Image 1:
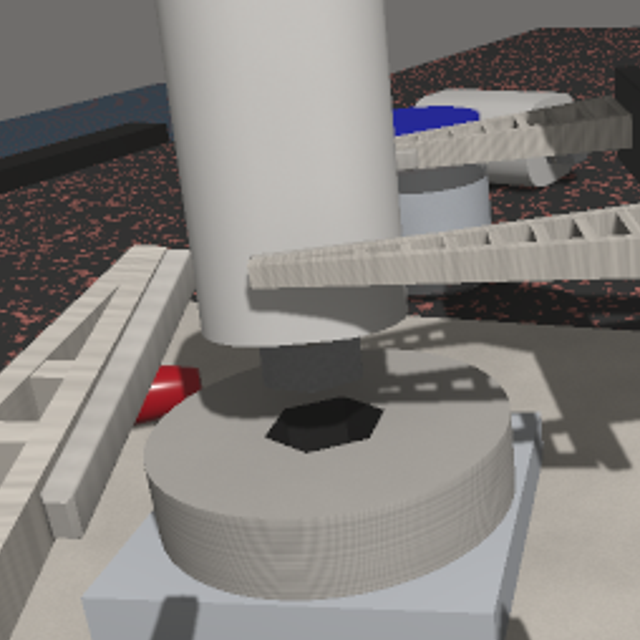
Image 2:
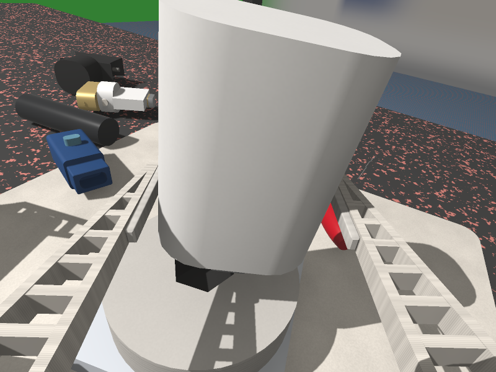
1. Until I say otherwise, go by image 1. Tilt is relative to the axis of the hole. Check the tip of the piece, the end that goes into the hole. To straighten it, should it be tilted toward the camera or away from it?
Away from it
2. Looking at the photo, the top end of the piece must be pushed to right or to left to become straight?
left
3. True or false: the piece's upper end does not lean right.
false
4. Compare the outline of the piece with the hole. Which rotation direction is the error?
Counterclockwise
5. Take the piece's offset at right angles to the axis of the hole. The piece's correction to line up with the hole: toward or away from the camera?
Toward
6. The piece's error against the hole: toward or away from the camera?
Away
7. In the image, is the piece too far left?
Yes
